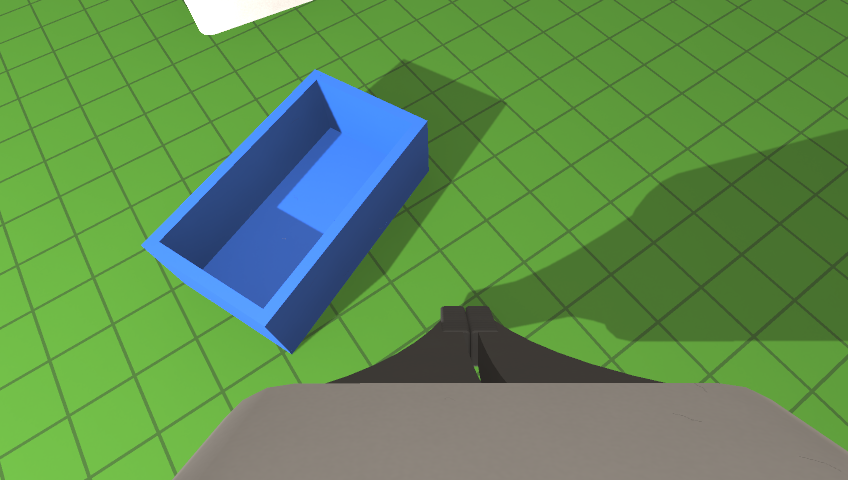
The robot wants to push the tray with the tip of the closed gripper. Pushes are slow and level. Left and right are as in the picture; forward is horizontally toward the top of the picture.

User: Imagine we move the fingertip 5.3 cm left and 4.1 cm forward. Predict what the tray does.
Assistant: It slides along with almost no turn.

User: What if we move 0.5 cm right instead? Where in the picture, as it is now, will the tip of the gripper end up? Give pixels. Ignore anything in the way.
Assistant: (479, 321)

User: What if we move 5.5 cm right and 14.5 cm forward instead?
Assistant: (567, 31)
